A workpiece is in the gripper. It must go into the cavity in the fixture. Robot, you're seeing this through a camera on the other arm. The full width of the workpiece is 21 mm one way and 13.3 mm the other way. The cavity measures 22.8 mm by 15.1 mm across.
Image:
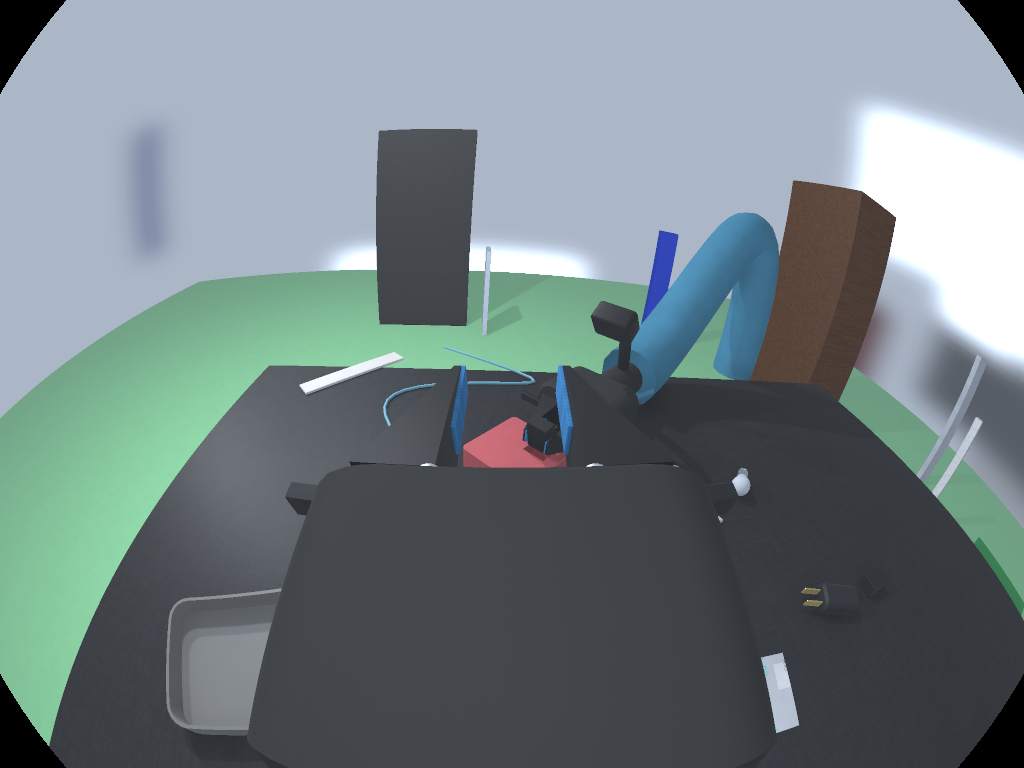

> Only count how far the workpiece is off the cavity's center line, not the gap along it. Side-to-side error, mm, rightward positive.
1.5 mm
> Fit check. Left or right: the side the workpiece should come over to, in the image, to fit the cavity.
Left
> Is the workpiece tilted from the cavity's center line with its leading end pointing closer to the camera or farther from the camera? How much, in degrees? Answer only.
Farther, 8 deg
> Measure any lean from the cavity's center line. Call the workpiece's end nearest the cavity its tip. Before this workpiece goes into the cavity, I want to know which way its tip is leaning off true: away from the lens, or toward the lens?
Away from the lens
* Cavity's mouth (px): (538, 450)
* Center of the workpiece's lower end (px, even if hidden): (540, 445)
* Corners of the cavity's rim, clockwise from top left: (523, 448), (533, 441), (553, 452), (543, 460)
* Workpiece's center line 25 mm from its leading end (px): (541, 425)
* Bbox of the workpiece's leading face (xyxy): [528, 437, 553, 454]
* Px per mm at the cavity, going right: 1.1
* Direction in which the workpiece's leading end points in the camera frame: [0.04, 0.80, 0.60]
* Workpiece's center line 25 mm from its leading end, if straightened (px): (544, 423)
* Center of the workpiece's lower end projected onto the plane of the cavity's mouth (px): (540, 449)
